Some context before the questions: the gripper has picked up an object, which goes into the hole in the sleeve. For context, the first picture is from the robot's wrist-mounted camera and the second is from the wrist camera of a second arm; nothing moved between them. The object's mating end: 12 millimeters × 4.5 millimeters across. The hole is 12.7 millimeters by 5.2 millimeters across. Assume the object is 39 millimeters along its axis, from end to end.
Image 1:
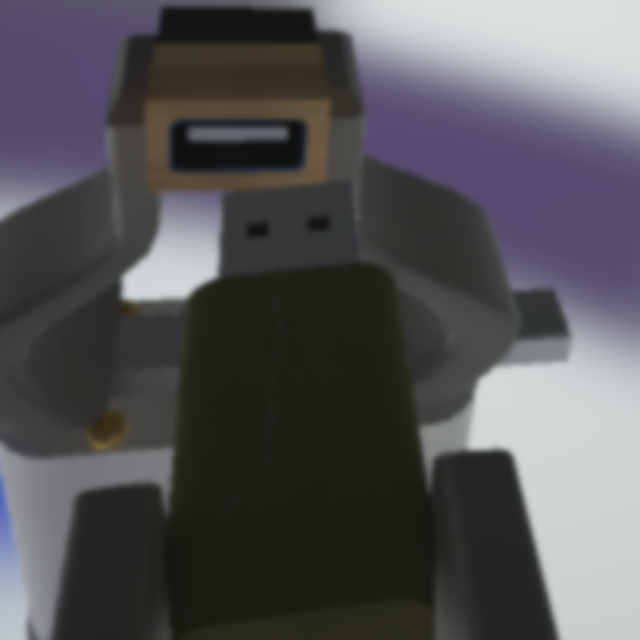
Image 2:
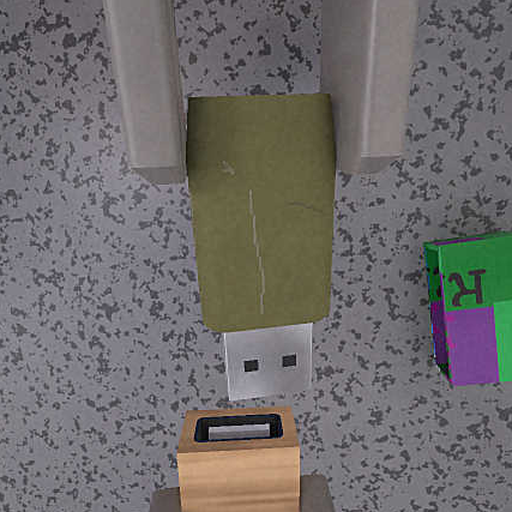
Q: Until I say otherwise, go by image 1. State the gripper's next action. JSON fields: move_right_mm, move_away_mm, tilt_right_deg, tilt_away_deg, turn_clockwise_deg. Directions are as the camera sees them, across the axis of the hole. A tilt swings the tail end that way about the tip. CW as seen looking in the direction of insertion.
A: {"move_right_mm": -4.5, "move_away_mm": -1.9, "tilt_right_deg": 2, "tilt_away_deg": -7, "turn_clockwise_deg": 7}
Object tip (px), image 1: x=288, y=203
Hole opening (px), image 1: x=238, y=145
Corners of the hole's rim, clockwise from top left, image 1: x=172, y=123, x=303, y=121, x=301, y=167, x=172, y=169
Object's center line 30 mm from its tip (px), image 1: x=300, y=503
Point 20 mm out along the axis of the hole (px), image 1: x=239, y=272
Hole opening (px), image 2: x=238, y=427
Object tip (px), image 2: x=268, y=386
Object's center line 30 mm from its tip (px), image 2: x=261, y=180
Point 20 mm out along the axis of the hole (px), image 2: x=233, y=306
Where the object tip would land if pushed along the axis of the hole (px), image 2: x=269, y=432
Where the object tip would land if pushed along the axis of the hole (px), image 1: x=284, y=159
